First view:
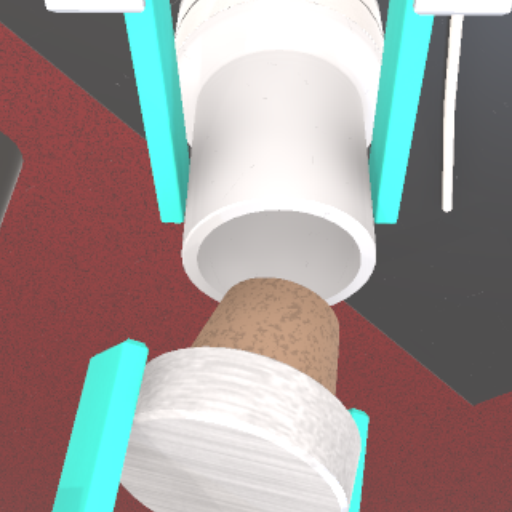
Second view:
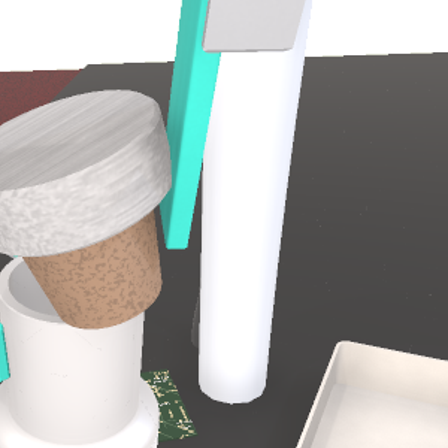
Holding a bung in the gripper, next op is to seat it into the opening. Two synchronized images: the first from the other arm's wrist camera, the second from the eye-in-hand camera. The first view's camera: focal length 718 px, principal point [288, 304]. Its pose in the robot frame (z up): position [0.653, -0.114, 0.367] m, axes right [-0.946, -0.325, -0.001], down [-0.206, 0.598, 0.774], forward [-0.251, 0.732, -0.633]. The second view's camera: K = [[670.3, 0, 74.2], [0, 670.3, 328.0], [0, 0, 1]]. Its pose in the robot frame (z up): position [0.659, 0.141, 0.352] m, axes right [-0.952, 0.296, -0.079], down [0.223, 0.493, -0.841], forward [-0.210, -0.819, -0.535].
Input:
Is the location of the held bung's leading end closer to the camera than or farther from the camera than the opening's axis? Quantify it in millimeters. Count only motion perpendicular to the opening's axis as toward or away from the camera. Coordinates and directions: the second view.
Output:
closer, 12.5 mm

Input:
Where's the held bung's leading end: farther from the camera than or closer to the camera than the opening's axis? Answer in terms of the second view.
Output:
closer
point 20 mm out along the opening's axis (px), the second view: [69, 211]

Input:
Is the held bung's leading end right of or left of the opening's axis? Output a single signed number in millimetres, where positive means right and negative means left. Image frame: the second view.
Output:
9.5

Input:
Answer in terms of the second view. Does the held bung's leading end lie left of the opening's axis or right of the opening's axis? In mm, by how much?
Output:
right, 9.5 mm

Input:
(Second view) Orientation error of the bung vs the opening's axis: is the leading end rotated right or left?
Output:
right

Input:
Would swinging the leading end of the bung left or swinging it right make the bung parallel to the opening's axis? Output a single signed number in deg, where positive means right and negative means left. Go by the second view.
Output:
-17
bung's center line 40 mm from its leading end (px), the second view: [56, 144]
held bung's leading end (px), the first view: [279, 321]
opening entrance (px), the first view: [279, 263]
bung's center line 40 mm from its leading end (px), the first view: [226, 481]
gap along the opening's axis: 4.1 mm
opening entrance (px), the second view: [71, 279]
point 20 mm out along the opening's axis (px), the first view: [279, 349]
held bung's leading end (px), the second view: [108, 293]
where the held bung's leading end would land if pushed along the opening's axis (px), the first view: [279, 306]
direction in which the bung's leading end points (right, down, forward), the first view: [0.24, -0.71, 0.66]
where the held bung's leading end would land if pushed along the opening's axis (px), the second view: [108, 307]

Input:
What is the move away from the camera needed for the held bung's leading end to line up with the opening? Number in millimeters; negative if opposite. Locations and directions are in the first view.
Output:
-15.7

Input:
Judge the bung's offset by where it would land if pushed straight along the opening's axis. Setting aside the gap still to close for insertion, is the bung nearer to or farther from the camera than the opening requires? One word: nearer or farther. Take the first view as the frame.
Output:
farther
